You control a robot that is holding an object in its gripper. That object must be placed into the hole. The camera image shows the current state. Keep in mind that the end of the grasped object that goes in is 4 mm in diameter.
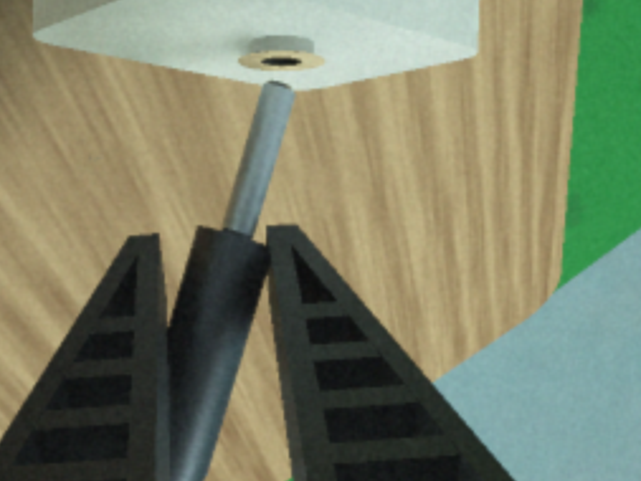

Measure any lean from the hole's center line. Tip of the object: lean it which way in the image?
Left
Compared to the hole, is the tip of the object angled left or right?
Right.
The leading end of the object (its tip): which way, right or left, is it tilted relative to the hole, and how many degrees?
Right, 16°
